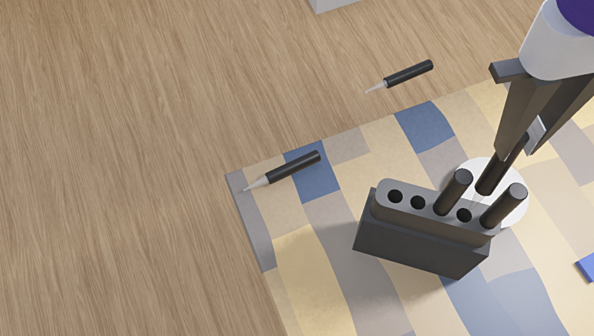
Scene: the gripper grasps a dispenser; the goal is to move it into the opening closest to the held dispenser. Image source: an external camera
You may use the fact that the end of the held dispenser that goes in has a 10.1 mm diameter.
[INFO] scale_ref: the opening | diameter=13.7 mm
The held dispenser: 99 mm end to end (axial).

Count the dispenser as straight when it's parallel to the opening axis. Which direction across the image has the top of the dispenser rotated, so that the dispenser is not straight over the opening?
Right
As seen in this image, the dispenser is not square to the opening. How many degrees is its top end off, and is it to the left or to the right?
4.6 degrees, to the right
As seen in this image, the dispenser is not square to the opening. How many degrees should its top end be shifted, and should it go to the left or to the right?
4.6 degrees, to the left
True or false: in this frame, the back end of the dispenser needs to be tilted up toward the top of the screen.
False
